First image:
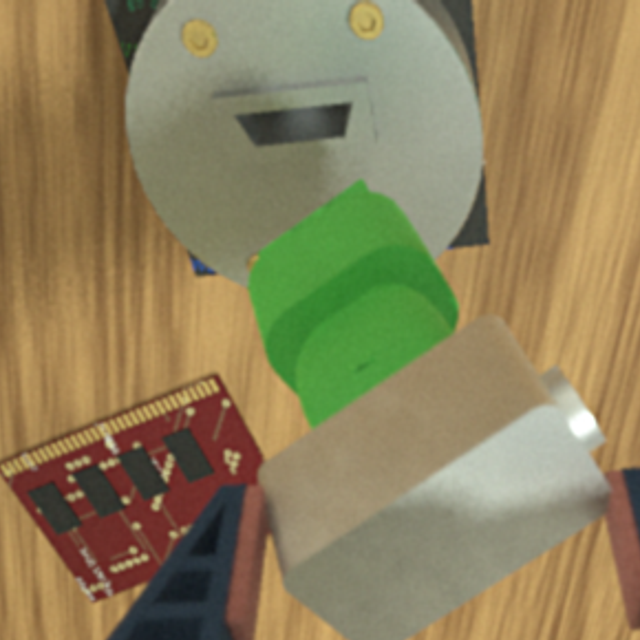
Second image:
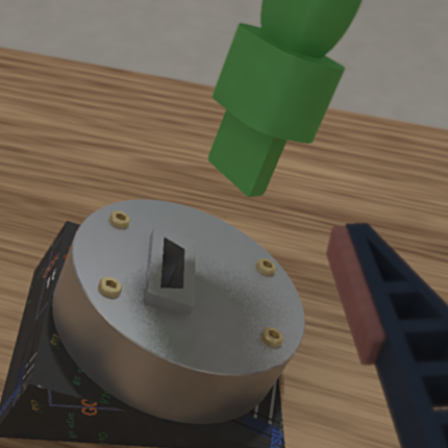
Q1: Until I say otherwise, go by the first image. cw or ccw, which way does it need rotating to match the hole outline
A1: cw
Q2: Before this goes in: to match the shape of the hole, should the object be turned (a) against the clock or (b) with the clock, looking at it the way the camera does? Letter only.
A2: b
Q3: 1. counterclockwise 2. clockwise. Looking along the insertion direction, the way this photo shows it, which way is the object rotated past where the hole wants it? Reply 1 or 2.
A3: 1
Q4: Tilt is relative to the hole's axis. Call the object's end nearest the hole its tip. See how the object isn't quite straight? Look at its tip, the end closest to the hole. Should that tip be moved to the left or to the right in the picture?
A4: Right
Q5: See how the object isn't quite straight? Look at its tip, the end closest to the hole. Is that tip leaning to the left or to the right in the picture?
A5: Left
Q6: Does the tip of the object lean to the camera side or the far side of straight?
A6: It leans to the far side, by 5°.
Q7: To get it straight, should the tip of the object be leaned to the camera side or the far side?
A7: Lean it 5° to the camera side.
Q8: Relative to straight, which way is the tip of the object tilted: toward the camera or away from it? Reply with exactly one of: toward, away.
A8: away
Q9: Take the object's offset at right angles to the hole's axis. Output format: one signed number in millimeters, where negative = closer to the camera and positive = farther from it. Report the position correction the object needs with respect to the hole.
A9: -5.1
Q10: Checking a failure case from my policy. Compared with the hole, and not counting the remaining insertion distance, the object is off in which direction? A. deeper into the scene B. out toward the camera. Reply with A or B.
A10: A
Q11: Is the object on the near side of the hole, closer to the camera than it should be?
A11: No
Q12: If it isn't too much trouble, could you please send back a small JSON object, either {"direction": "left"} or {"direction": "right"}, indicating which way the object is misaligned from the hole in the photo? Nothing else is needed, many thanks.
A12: {"direction": "right"}
